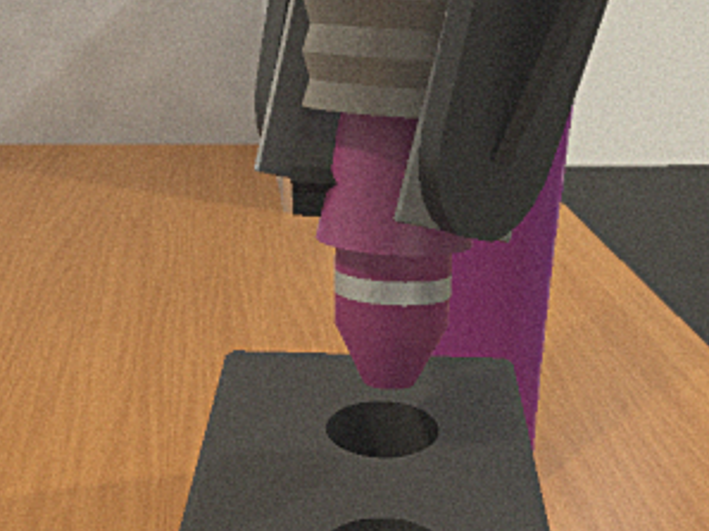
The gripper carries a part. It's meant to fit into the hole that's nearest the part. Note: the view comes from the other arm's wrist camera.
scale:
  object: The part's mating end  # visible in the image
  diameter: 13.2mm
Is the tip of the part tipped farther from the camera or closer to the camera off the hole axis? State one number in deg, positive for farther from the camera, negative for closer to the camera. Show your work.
If it were straight, the part would be seen about 62° from end-on
It's seen about 73° from end-on
Its rear end leans 73 - 62 = 11° farther from the camera, so its tip points closer to the camera
Final answer: -11

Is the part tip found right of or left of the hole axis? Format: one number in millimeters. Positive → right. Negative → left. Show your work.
Tip at (388, 382), hole at (382, 428)
Gap along the axis ≈ 8.0 mm
Pushed straight in, it lands at (387, 440)
Its miss has a component of 4.9 px right
Scale that way ≈ 8.13 px/mm
Offset = 4.9 / 8.13 = 0.6 mm
Final answer: +0.6

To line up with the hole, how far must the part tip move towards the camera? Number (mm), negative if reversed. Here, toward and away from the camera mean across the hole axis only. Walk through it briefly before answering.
Tip at (388, 382), hole at (382, 428)
Gap along the axis ≈ 8.0 mm
Pushed straight in, it lands at (387, 440)
Its miss has a component of 12.3 px closer to the camera
Scale that way ≈ 4.1 px/mm
Offset = 12.3 / 4.1 = 3.0 mm
Final answer: -3.0
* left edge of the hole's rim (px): (325, 426)
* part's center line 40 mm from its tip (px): (403, 9)
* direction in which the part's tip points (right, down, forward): [-0.06, 0.92, 0.40]
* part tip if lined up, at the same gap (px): (384, 370)
